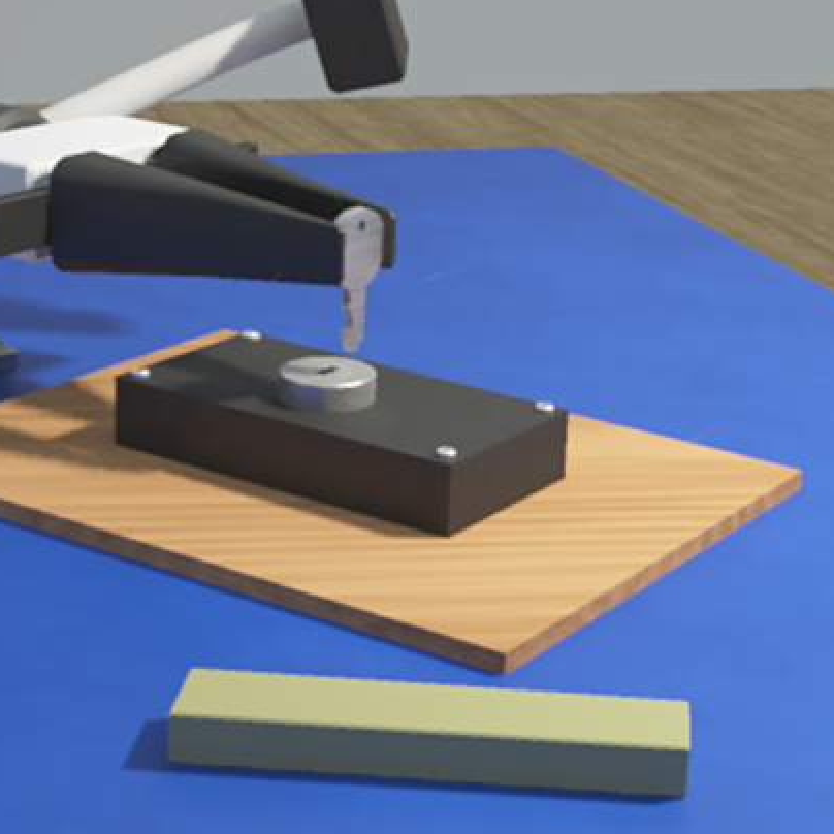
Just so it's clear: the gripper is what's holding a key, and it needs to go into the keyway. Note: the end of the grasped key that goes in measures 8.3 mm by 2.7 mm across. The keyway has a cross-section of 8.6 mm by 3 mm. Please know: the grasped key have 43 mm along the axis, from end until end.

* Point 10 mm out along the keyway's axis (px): x=328, y=339
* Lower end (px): x=350, y=350
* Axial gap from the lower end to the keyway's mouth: 0.008 m
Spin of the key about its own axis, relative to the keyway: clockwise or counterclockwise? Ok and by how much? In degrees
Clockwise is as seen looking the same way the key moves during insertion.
Unclear from this view: somewhere between 4.0 degrees clockwise and 31.0 degrees counterclockwise. I'd look again from closer, or from another side.
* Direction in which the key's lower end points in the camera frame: [-0.08, 0.95, 0.31]
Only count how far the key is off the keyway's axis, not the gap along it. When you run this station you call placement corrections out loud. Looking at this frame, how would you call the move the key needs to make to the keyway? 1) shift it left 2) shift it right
1
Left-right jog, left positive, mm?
7 mm
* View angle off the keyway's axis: 72.4 degrees
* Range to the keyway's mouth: 67.3 cm
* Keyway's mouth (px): x=327, y=370
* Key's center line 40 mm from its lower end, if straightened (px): x=353, y=220
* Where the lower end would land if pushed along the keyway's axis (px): x=349, y=374
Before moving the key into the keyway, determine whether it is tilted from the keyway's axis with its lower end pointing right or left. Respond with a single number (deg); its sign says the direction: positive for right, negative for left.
-1.2
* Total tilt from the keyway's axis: 1.2 degrees
